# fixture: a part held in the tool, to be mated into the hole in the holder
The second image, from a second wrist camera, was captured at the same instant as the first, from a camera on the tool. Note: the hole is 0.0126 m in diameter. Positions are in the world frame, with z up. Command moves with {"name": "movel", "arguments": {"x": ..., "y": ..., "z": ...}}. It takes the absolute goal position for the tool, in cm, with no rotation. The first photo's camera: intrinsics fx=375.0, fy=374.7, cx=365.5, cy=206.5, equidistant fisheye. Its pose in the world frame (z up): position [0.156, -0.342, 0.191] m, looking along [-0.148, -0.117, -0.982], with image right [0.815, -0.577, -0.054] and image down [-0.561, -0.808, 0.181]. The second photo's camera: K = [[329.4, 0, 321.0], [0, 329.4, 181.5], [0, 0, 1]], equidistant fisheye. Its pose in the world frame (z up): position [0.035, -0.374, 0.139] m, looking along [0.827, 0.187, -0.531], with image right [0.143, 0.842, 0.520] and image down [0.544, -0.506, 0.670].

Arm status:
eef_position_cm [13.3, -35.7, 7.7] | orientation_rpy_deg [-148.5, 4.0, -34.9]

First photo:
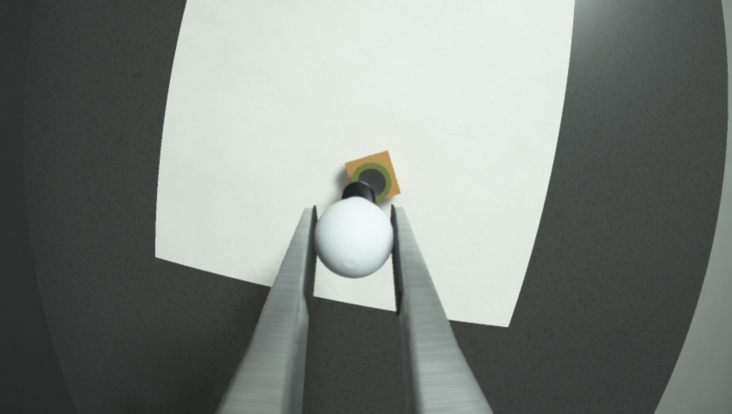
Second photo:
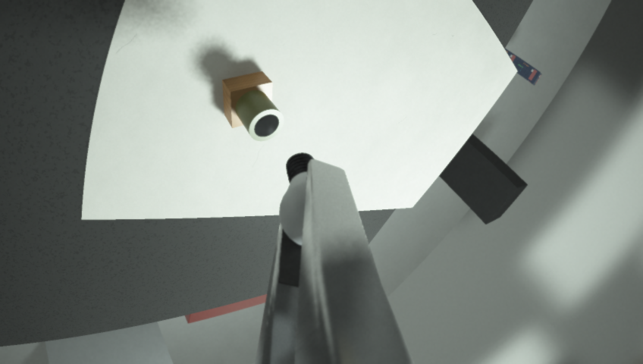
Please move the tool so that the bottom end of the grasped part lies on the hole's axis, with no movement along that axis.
{"name": "movel", "arguments": {"x": 13.6, "y": -35.8, "z": 7.7}}

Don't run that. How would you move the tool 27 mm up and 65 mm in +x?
{"name": "movel", "arguments": {"x": 19.8, "y": -35.7, "z": 10.4}}
